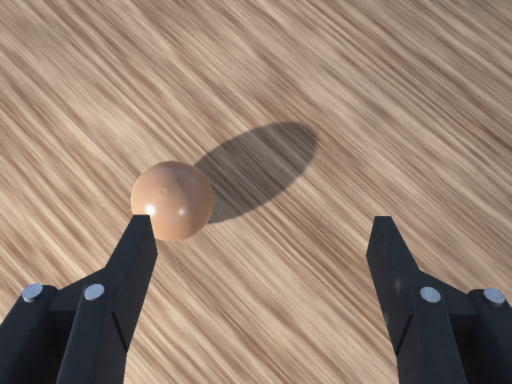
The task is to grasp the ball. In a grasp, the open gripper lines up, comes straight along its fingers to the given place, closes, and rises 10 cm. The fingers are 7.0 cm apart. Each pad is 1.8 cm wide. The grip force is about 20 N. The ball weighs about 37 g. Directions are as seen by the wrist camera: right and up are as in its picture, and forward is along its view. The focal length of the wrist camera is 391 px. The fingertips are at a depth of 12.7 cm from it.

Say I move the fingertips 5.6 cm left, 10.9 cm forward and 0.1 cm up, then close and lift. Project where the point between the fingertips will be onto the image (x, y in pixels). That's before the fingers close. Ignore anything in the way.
(166, 214)

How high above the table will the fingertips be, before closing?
2.4 cm

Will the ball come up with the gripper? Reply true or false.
true
